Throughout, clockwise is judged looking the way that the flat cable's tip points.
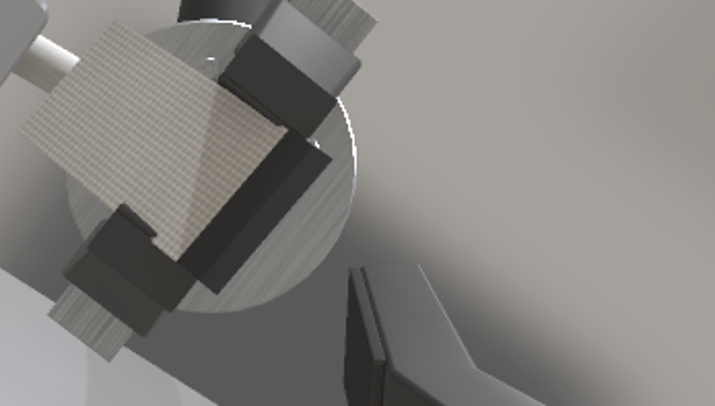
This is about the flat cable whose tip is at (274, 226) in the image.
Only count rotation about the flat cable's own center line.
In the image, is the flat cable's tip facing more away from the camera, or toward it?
Toward

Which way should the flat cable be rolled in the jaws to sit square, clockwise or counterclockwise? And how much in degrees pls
7 deg clockwise

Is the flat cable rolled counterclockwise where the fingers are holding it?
Yes
